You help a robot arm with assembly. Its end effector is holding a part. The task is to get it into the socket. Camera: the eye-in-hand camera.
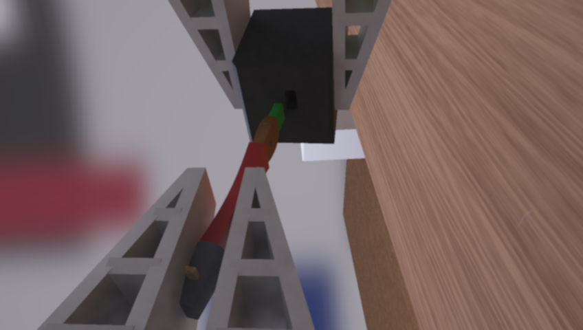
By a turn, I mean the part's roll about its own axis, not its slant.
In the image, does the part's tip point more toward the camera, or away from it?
away
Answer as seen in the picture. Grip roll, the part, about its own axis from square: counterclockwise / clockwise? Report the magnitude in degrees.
2.3° counterclockwise
